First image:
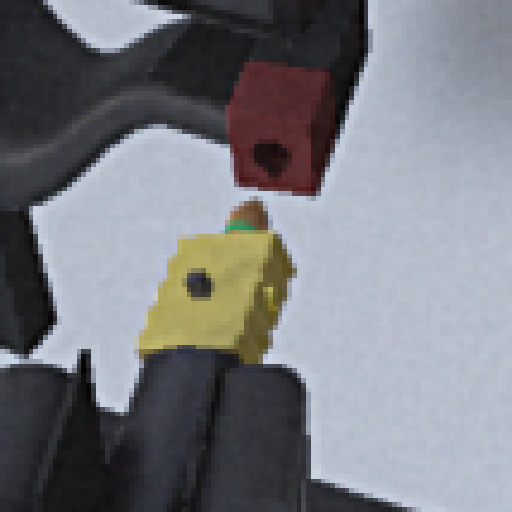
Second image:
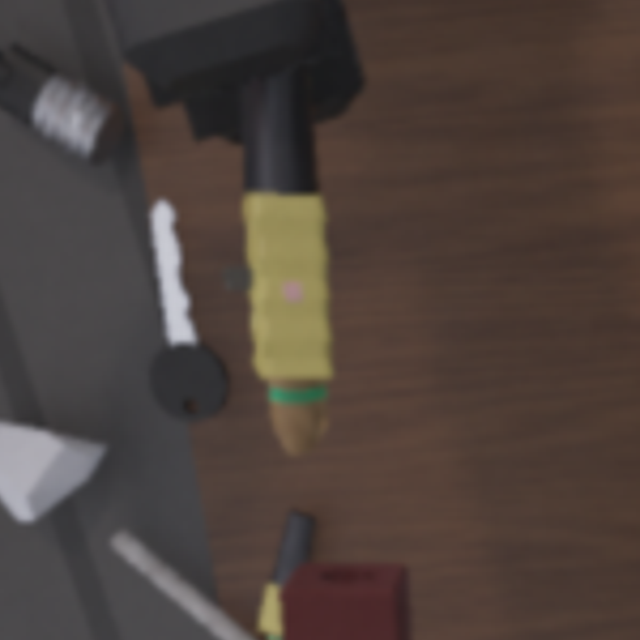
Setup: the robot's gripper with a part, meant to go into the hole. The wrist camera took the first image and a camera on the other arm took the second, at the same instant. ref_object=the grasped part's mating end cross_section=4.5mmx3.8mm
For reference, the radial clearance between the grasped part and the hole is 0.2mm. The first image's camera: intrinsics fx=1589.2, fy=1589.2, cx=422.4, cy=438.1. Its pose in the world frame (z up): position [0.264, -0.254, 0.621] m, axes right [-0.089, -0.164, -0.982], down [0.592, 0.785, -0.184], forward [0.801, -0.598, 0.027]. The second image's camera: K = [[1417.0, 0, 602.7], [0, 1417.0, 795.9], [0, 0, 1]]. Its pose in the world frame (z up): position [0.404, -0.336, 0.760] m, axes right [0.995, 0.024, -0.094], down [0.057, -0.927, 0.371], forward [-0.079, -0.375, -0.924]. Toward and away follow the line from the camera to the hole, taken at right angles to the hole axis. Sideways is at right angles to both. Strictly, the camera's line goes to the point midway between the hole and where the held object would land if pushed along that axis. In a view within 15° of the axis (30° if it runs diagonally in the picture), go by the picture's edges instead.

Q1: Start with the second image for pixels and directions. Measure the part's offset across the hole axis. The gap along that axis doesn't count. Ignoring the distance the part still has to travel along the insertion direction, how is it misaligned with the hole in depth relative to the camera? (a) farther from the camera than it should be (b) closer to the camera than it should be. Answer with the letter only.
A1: a
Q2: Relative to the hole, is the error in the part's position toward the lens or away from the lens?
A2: Away from the lens
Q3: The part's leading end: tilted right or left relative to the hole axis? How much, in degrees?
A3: left, 1°
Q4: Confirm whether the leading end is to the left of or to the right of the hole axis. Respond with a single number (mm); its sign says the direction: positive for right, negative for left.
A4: -3.0
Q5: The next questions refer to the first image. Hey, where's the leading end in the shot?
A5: (256, 203)
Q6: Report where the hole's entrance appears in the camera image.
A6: (272, 157)
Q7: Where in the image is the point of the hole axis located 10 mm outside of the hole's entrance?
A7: (244, 228)
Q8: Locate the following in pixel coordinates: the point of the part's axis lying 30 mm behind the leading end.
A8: (158, 465)
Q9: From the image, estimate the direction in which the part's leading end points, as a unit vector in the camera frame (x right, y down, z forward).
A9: [0.20, -0.78, 0.59]
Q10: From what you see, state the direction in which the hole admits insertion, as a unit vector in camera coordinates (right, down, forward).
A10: [0.20, -0.77, 0.61]
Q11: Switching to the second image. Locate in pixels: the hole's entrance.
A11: (344, 575)
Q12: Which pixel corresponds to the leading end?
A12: (298, 453)
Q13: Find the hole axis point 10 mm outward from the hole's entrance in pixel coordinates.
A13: (335, 456)
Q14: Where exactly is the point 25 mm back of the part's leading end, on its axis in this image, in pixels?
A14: (277, 118)
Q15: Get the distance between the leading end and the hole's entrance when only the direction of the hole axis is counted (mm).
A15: 9.9 mm
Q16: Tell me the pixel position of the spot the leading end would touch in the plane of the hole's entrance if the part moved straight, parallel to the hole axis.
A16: (308, 571)
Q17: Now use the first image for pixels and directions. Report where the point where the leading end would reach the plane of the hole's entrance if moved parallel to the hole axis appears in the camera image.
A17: (284, 132)
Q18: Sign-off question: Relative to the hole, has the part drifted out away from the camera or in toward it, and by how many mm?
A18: In toward the camera, 3.6 mm
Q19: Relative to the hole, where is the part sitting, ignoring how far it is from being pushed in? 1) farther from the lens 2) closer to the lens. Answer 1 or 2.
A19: 2
